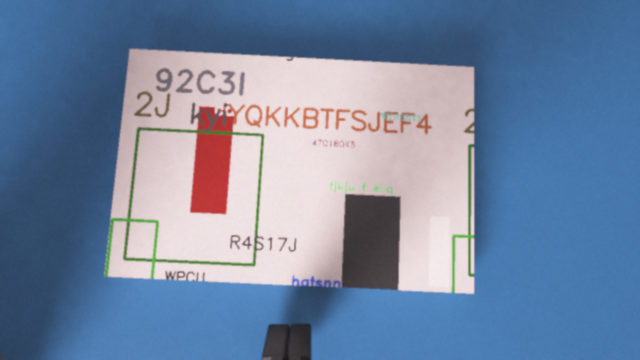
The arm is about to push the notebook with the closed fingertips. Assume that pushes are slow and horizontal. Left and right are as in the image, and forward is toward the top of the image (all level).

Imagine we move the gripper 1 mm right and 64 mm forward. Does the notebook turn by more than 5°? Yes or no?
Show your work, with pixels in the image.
The push goes from (289, 337) to (293, 182).
In the image, it goes mostly up.
The center of mass is at (297, 169).
The push's line passes through the center of mass.
Pushing up, through the center of mass, slides it with almost no turn.
Answer: No
